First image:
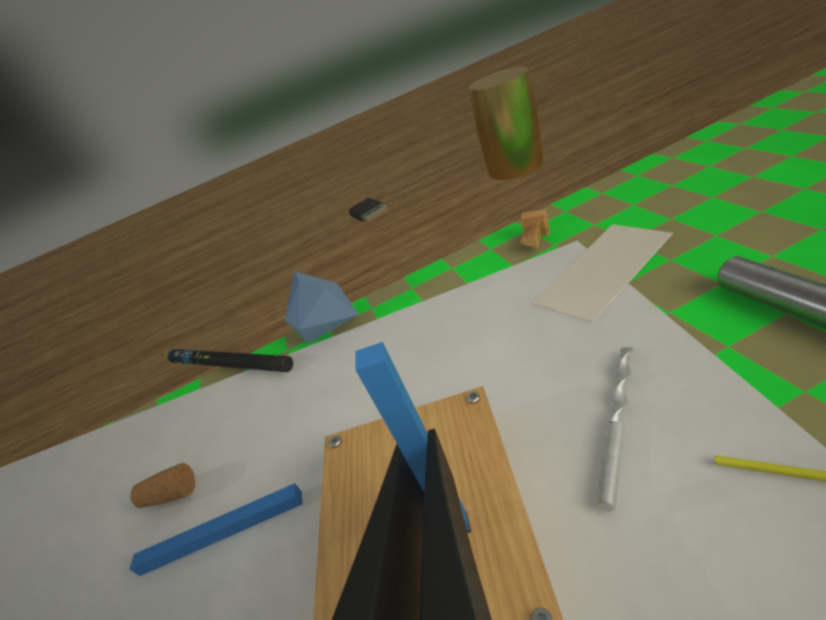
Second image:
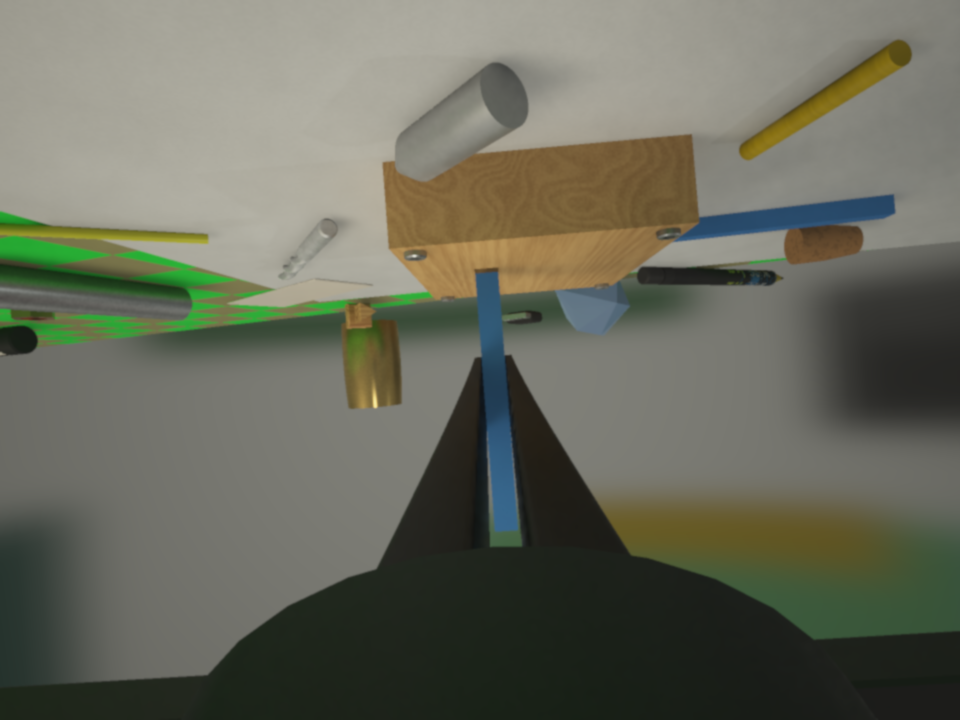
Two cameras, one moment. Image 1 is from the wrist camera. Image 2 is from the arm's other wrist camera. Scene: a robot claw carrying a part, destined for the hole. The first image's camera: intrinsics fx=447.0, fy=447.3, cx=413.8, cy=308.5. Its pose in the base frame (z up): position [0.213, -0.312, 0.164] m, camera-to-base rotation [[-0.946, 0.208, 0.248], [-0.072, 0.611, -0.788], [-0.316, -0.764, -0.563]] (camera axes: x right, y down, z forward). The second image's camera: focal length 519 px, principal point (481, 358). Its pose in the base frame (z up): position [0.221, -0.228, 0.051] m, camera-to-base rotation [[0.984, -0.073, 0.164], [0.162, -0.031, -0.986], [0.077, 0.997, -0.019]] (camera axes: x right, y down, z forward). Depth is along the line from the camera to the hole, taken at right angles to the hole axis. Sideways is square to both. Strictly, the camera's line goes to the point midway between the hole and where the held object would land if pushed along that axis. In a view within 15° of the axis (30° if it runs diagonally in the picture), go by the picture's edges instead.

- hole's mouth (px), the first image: (458, 524)
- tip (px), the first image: (457, 522)
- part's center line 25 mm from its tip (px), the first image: (435, 481)
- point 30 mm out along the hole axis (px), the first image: (431, 474)
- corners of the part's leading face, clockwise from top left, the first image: (445, 515), (465, 510), (469, 530), (449, 536)
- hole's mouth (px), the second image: (486, 270)
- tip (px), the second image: (486, 274)
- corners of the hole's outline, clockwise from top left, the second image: (474, 269), (498, 267), (498, 271), (475, 273)
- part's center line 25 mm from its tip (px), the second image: (493, 354)
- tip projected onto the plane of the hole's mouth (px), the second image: (486, 270)
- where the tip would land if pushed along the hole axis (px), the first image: (458, 524)

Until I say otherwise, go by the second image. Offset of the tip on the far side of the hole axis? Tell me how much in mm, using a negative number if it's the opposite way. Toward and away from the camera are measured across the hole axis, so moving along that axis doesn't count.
0

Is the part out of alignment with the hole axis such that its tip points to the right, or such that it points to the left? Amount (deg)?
0 degrees
